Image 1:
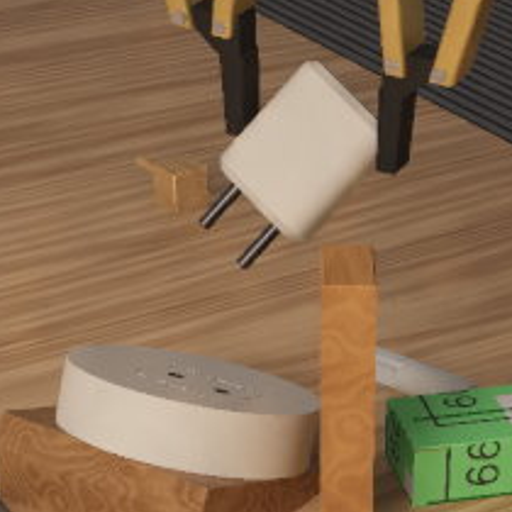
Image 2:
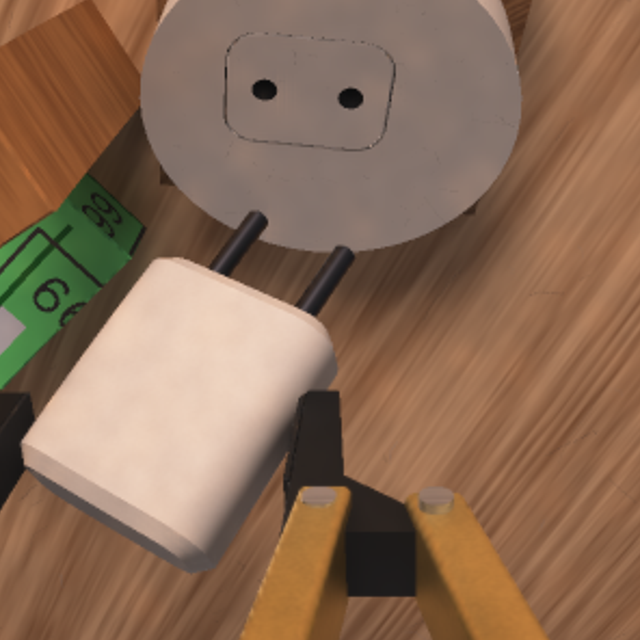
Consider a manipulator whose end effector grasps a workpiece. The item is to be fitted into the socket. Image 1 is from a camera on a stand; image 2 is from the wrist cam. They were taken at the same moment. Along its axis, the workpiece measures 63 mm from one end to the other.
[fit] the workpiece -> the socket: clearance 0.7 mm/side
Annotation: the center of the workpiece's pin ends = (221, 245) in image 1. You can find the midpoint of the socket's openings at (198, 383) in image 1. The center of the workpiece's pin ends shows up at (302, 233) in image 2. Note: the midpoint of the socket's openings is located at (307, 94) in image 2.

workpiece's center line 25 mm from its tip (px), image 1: (274, 188)
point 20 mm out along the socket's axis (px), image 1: (210, 323)
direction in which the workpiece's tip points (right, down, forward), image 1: [-0.68, 0.70, 0.23]
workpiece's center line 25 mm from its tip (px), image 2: (228, 337)
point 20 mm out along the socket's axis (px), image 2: (300, 147)
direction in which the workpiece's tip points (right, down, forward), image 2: [0.48, -0.80, 0.36]
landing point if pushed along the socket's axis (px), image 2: (317, 98)
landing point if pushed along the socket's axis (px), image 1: (195, 381)

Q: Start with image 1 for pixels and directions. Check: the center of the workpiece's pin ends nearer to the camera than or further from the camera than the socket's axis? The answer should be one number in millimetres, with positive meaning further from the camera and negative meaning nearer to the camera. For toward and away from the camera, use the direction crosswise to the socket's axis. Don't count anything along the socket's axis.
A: 2

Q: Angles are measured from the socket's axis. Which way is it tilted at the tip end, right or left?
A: left

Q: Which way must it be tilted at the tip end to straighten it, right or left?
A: right

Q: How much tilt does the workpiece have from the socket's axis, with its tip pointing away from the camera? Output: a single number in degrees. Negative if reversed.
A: 3

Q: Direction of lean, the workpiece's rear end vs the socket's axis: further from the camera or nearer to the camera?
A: nearer

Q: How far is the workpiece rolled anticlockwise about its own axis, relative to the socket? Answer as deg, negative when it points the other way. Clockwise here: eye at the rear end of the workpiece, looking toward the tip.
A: 8

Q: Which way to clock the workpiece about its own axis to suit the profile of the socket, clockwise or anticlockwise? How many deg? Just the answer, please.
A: clockwise, 8°

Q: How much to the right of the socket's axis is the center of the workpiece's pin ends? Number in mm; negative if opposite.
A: -1

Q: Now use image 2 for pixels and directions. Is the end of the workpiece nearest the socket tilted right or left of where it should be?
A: right
